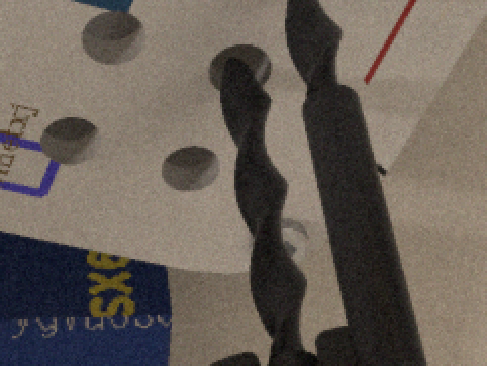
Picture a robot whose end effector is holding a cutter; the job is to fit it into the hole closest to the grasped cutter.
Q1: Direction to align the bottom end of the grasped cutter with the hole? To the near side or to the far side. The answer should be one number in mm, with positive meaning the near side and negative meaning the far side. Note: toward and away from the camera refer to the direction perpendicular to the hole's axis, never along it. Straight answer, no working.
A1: 0.3
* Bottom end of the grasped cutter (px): (241, 74)
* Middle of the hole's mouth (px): (240, 70)
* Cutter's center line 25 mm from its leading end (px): (283, 313)
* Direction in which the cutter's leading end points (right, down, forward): [-0.05, -0.77, 0.64]

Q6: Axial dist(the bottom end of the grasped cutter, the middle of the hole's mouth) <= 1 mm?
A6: Yes
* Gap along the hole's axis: 0.2 mm
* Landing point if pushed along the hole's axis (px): (240, 73)
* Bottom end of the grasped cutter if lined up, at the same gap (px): (240, 71)
